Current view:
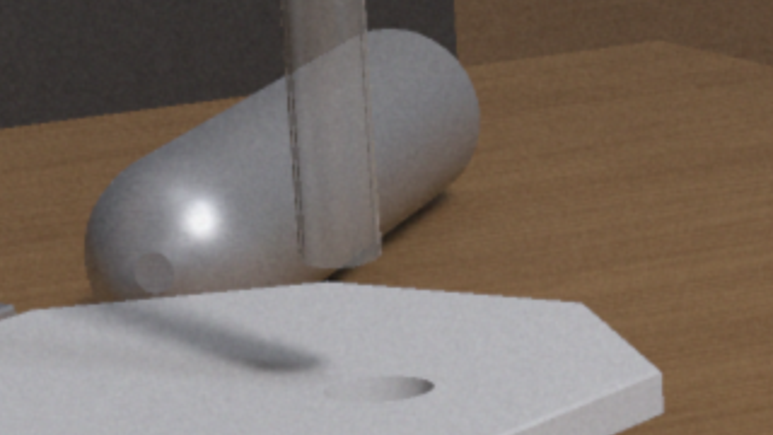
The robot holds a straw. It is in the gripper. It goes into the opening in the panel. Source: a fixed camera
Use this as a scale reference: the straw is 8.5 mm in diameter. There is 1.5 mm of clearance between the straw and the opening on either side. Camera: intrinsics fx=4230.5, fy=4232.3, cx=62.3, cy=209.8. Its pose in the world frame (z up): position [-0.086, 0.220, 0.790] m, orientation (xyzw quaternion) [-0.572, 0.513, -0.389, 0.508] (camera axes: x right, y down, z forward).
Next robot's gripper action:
Swing the straw's rear end 6 degrees away from the viewer, pivoting on its lower end. Move the straw 3.1 mm to the right and 2.3 mm toward the viewer. Then slide it straight in.
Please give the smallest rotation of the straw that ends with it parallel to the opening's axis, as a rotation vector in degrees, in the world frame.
[0, 6, 0]
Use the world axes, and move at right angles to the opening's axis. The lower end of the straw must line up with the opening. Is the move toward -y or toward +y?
-y
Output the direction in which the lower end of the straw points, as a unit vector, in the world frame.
[0.10, 0.01, -1.00]
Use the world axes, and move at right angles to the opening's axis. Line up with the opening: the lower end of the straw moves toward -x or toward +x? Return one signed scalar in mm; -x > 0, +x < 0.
2.0
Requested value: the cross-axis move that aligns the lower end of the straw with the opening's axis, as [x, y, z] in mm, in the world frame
[-2.0, -3.3, 0.0]
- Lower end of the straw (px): [339, 255]
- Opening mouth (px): [378, 389]
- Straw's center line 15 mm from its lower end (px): [330, 114]
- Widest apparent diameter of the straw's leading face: 82 px
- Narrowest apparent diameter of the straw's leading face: 24 px
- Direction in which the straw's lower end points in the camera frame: [0.08, 0.96, 0.28]
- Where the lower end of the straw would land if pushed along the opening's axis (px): [348, 385]
